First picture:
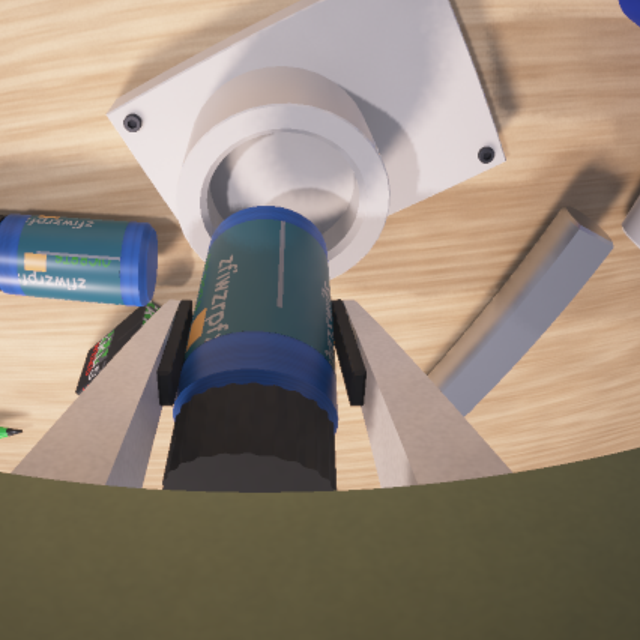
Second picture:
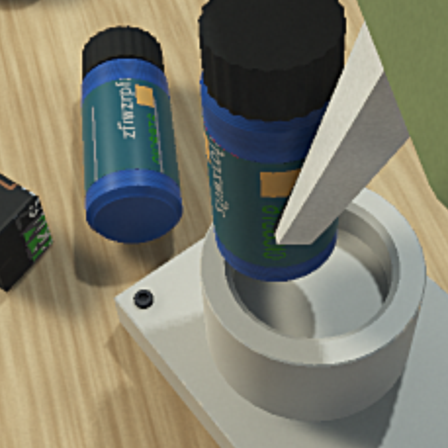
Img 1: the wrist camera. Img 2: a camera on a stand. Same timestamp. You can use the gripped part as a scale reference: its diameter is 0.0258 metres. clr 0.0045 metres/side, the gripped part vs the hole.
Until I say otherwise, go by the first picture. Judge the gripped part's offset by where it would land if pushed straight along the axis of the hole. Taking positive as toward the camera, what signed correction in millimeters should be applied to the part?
+7 mm
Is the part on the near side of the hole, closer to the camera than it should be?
No
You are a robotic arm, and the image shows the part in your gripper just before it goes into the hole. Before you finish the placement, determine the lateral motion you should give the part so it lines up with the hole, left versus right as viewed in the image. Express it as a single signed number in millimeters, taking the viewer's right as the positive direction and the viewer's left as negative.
+4 mm
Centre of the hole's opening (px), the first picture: (283, 206)
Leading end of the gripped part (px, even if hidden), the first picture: (268, 251)
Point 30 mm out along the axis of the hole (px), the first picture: (289, 290)
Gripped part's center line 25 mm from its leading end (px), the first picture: (262, 329)
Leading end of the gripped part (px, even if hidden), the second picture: (275, 236)
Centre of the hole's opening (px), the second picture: (311, 263)
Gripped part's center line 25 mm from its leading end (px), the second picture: (274, 160)
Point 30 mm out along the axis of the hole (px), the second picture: (316, 181)
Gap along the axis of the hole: 7 mm
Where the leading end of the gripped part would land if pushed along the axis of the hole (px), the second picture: (275, 254)
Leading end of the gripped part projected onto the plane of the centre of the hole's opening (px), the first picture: (267, 233)
